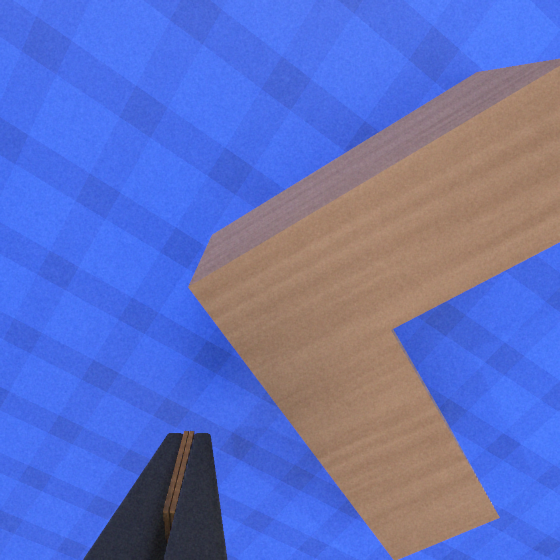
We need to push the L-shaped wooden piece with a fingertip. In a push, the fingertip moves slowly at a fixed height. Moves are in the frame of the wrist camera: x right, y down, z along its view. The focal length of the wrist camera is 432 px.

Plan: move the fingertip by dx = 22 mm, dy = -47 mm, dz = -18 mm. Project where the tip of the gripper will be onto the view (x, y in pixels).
(274, 268)

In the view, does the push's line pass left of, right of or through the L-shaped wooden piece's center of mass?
Left of it

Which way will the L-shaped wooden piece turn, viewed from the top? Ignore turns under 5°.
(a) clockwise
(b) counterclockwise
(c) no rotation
a
